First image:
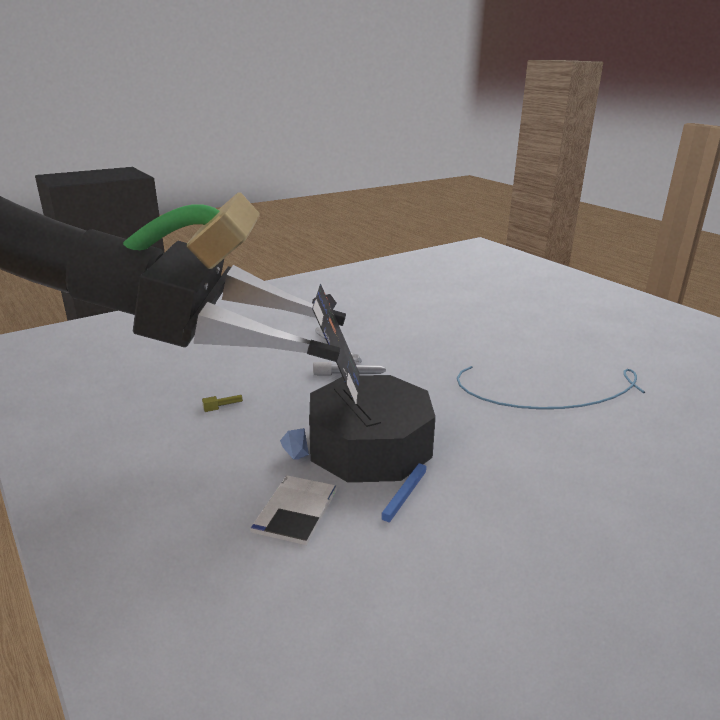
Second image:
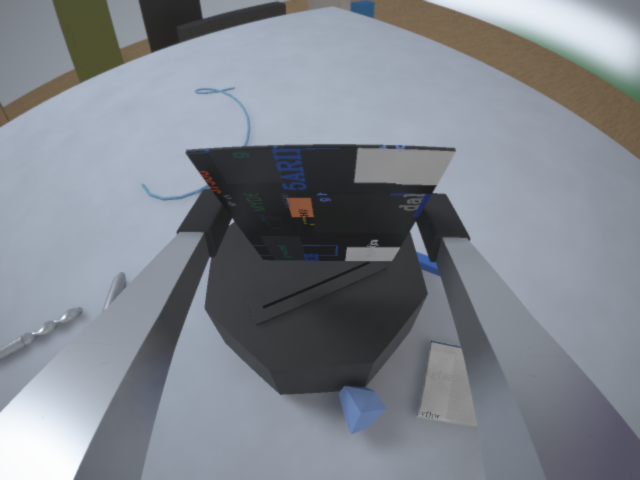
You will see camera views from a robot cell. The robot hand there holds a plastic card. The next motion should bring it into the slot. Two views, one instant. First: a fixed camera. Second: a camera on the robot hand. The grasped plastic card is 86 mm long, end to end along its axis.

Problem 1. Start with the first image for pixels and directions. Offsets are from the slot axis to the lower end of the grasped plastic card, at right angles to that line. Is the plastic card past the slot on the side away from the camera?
No

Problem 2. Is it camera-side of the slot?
Yes.

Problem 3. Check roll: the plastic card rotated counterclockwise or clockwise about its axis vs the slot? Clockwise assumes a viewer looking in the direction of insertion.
clockwise

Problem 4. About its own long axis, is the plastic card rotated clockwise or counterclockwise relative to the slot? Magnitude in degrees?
28° clockwise

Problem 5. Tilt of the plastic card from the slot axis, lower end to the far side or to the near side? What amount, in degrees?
2° to the near side

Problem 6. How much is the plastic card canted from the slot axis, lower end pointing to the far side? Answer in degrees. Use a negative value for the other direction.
-2

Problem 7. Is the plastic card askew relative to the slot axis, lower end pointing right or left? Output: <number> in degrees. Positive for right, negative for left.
22

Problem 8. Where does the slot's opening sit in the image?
(356, 404)

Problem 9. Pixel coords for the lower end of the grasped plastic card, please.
(357, 388)

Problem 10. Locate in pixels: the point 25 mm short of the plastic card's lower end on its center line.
(346, 362)

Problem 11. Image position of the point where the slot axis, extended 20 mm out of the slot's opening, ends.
(356, 383)

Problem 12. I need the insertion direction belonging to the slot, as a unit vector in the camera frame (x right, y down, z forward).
[-0.02, 0.89, 0.46]

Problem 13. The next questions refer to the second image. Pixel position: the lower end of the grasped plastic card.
(327, 260)

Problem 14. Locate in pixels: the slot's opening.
(318, 284)

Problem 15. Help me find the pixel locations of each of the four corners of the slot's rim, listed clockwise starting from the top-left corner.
(264, 305), (367, 261), (369, 263), (265, 308)

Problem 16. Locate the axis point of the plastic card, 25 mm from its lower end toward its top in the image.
(326, 242)

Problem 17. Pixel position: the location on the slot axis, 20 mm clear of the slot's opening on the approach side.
(317, 258)

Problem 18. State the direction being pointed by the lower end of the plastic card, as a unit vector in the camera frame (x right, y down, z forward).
[0.05, 0.31, 0.95]

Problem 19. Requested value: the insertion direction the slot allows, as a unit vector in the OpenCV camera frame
[0.02, 0.64, 0.77]

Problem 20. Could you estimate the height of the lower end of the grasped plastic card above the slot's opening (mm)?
17.5

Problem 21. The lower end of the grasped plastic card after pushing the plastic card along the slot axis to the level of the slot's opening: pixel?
(327, 282)

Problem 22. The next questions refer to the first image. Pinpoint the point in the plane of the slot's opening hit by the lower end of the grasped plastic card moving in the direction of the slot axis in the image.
(357, 406)

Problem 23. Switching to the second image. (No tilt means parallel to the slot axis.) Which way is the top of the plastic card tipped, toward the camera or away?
toward

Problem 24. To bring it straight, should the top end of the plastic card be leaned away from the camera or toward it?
Lean it 22 degrees away from the camera.
